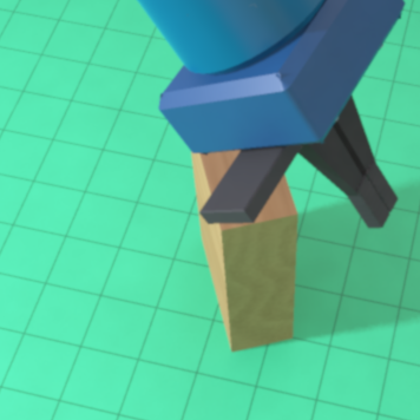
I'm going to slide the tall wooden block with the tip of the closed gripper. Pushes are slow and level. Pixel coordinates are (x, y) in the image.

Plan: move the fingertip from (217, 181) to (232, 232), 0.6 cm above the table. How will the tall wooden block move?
It slides along with almost no turn.

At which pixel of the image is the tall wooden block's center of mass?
(242, 228)

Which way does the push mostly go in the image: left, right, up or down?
down
